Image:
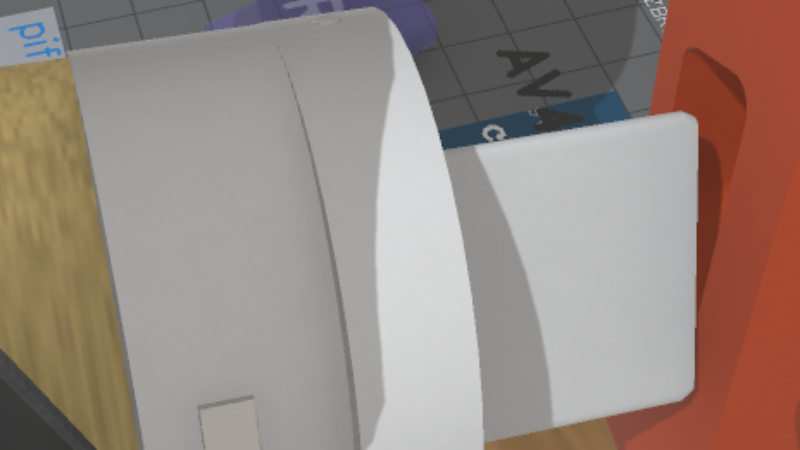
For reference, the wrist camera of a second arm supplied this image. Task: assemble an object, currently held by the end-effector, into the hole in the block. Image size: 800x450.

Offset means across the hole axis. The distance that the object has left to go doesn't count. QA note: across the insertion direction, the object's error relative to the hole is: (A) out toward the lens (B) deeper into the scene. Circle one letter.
B
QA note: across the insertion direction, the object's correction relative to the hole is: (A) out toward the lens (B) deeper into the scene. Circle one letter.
A
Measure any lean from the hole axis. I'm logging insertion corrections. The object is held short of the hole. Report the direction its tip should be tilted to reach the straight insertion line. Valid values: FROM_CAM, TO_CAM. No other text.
TO_CAM
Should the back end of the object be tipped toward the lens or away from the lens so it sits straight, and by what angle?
Away from the lens, 5°
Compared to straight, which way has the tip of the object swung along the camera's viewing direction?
Away from the camera
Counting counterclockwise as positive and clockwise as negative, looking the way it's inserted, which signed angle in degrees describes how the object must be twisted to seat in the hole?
-26°
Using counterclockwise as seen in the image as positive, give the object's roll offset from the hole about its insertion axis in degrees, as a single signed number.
26
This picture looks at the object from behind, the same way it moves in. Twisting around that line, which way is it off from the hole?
Counterclockwise.
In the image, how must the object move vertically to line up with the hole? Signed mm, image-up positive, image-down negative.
+6.2 mm
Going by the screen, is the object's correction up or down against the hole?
The correction is up on the screen.
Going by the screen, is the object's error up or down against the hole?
The error is down on the screen.
